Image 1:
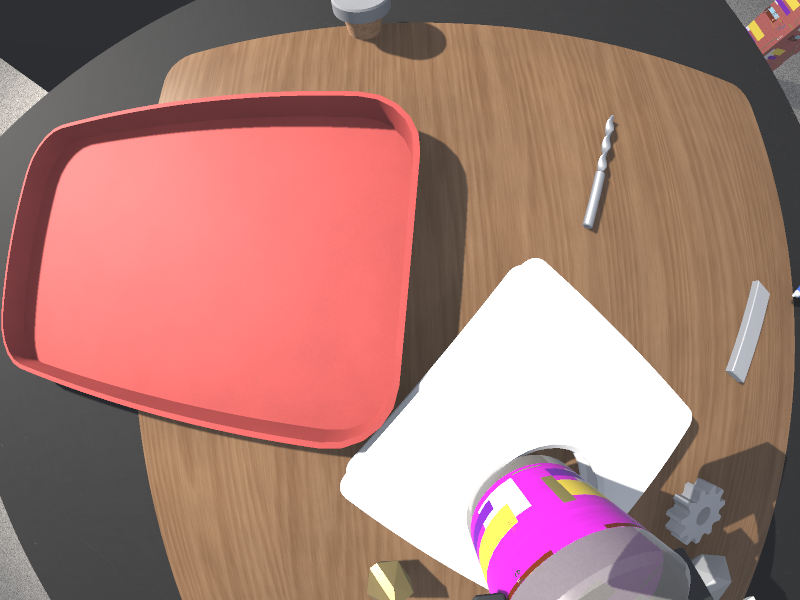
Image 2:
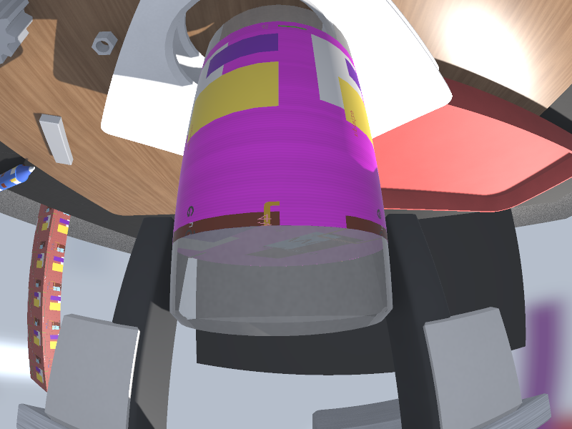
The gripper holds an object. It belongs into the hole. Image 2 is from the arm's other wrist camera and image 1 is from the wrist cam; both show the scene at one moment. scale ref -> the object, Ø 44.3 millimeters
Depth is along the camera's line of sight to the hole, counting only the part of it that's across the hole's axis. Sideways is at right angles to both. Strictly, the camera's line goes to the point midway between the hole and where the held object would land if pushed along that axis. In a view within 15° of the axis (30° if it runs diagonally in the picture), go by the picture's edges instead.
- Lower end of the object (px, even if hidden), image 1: x=523, y=507
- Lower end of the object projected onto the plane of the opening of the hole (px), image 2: x=278, y=62
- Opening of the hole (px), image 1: x=544, y=508
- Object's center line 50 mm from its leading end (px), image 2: x=279, y=217
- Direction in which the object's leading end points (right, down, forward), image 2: [-0.02, -0.95, 0.31]
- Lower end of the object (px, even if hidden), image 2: x=278, y=62
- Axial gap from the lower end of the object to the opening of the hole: 0 mm
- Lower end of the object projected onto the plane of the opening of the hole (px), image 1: x=523, y=506
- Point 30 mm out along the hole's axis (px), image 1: x=576, y=547
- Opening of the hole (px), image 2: x=249, y=58
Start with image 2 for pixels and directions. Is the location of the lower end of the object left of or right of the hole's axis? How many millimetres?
Right, 9 mm
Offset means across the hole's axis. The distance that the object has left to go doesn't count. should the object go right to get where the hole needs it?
no
